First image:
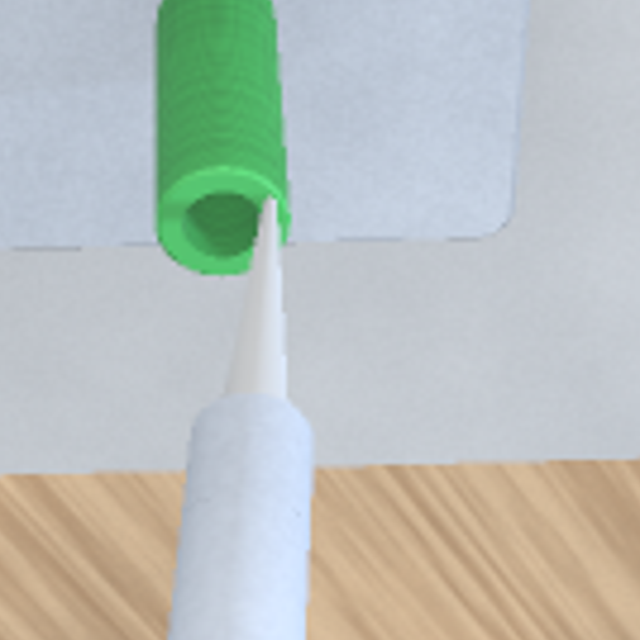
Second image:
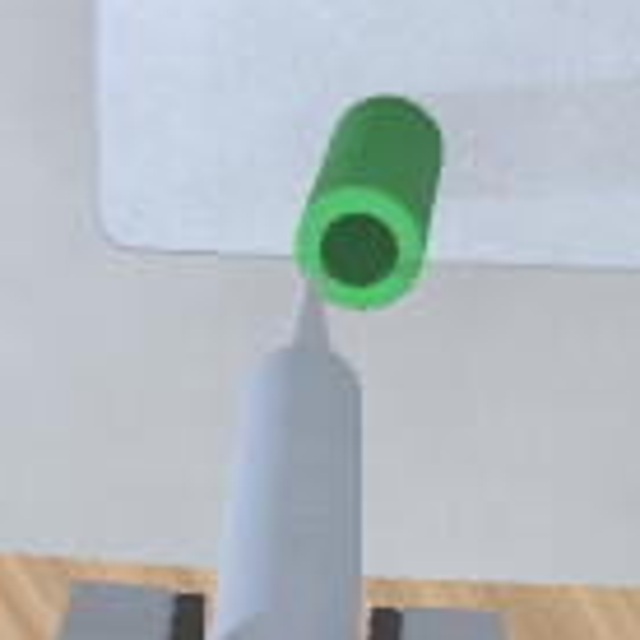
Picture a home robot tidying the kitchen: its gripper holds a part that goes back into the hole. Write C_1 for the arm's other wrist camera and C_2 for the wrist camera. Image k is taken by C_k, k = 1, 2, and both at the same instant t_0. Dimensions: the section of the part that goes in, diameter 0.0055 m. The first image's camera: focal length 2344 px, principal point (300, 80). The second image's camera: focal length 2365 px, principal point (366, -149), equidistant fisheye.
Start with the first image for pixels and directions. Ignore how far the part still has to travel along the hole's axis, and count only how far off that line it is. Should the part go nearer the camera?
No
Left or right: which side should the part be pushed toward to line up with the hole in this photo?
left
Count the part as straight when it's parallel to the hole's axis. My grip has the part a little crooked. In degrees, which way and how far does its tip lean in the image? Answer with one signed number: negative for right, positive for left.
-5°
